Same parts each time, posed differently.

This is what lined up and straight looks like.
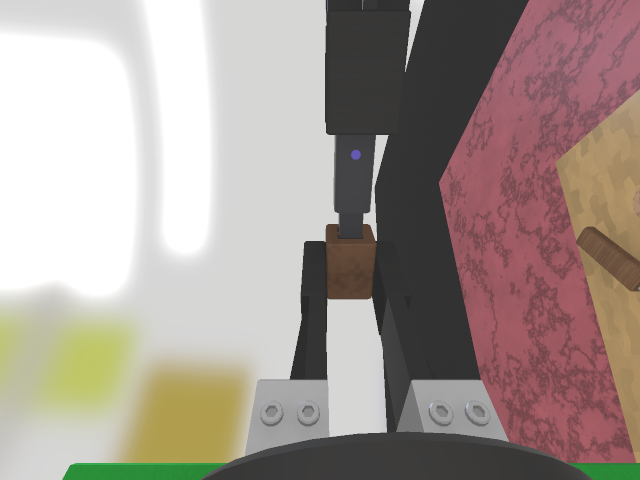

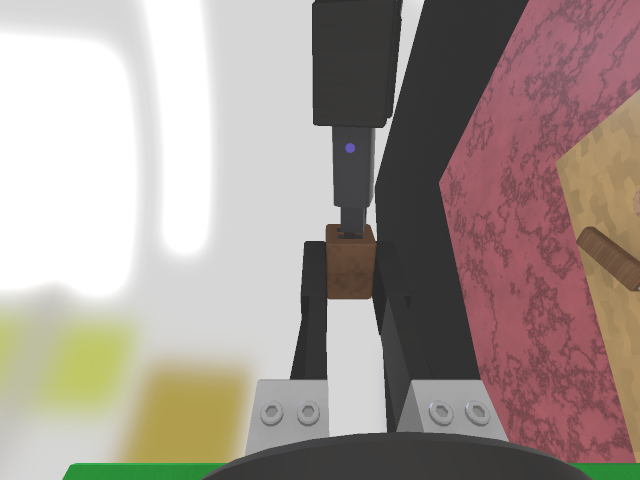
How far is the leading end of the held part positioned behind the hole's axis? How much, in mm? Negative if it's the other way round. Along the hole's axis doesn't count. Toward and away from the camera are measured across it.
0
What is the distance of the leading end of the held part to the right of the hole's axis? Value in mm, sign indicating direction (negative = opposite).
2
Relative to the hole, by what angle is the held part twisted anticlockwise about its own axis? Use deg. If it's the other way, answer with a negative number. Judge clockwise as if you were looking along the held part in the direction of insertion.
-16
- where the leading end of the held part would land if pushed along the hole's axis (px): (353, 233)

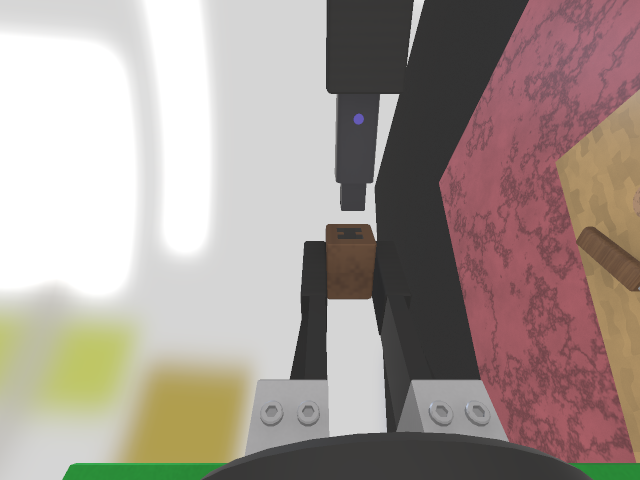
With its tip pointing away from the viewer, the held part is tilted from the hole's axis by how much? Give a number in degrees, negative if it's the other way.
0
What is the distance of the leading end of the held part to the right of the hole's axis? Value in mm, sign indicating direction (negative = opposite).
0
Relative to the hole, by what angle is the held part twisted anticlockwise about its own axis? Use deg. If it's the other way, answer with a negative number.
0
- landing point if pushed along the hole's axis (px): (350, 233)

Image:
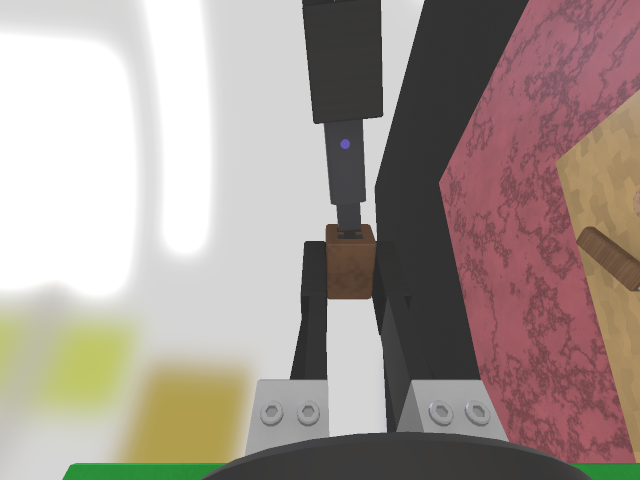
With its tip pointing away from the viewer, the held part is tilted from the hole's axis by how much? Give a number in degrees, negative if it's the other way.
-4
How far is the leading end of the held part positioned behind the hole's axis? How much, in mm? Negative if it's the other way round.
1
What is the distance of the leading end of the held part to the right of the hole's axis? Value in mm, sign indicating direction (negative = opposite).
0
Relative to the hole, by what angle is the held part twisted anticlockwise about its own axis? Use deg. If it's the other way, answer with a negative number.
0
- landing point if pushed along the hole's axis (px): (348, 231)

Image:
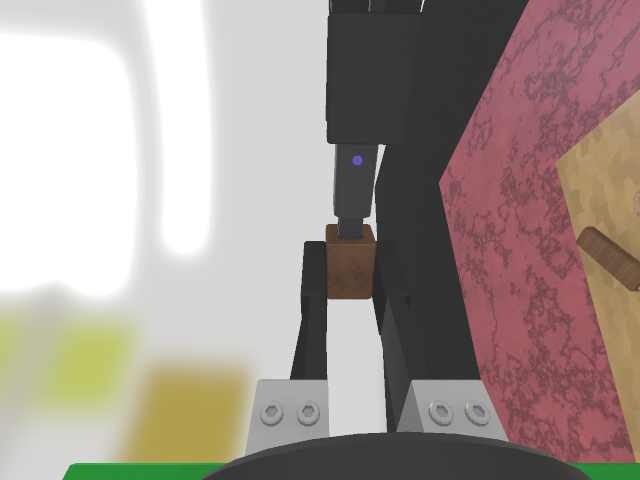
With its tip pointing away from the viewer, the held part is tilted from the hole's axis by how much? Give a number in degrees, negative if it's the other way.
7
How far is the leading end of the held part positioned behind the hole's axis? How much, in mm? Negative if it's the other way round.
-2
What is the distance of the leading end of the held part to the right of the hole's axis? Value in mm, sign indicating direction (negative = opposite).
0
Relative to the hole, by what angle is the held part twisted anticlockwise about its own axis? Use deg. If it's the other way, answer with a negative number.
0
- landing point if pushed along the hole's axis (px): (349, 235)

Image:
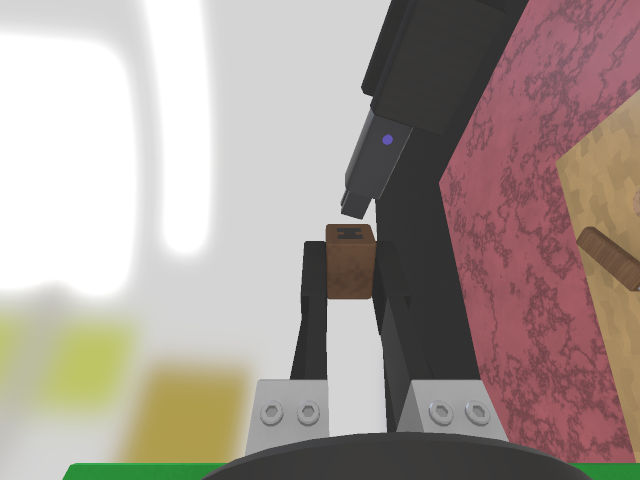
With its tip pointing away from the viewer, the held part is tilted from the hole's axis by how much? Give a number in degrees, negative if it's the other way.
8
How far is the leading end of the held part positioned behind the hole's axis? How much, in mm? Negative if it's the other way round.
2
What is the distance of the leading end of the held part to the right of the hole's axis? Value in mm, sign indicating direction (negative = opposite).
0
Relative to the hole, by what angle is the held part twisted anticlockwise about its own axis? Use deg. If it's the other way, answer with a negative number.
-1
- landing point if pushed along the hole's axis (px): (349, 230)

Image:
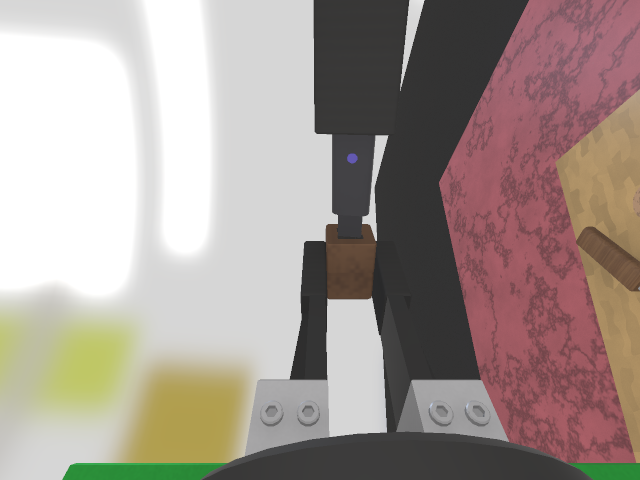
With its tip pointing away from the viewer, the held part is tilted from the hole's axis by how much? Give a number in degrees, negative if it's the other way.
10
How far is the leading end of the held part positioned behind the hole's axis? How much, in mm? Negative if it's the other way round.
-2
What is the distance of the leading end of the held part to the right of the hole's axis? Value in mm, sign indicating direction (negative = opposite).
0
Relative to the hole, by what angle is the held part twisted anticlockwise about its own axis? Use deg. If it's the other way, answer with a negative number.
-9
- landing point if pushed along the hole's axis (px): (349, 235)

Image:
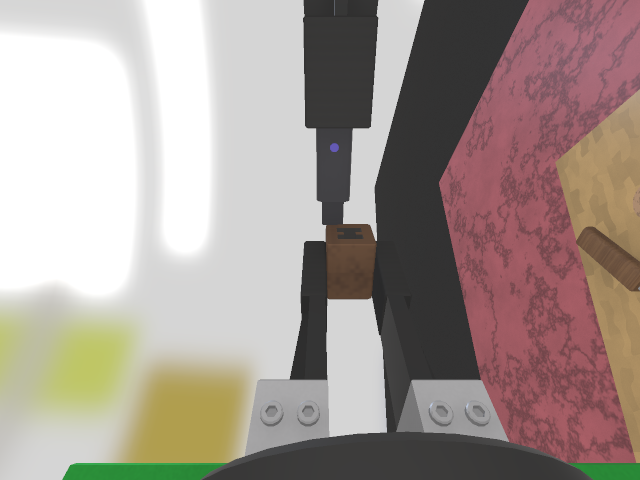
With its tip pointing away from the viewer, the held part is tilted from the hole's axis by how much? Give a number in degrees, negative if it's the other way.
1
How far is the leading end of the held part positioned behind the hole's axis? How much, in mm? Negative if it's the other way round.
11
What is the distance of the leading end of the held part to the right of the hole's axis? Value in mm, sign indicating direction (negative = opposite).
-7
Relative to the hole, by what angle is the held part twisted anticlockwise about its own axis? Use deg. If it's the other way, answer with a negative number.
0
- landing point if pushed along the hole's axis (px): (332, 221)
